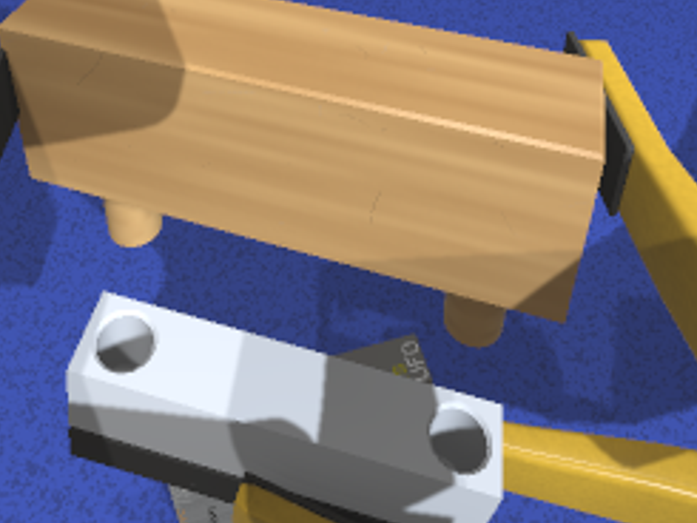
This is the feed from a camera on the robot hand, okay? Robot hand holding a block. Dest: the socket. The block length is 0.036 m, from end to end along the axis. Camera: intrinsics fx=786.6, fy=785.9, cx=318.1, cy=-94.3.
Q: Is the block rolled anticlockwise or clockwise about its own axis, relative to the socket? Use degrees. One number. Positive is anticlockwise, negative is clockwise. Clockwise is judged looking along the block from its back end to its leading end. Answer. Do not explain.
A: -6
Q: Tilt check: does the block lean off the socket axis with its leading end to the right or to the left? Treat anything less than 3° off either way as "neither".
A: right
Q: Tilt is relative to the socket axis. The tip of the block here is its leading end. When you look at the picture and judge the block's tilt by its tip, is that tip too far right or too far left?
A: The tip is too far right.
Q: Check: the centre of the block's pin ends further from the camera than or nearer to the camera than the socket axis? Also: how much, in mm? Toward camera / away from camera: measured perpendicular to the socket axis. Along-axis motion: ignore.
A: further, 6.2 mm
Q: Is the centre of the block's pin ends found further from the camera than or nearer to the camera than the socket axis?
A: further
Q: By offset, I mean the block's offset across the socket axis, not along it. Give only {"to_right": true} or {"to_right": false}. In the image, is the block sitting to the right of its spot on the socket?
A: {"to_right": false}
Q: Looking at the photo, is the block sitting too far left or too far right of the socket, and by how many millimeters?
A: Too far left, 2.9 mm
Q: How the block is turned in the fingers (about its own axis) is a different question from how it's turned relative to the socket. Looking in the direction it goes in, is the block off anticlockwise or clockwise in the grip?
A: clockwise
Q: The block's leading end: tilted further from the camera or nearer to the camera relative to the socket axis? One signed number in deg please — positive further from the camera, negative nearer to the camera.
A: -2
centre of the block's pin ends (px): (294, 272)
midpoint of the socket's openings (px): (289, 387)
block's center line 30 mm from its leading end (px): (292, 88)
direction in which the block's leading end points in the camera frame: [-0.01, 0.88, 0.47]
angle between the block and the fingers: 90°
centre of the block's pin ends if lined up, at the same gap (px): (305, 325)
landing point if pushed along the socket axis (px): (279, 335)
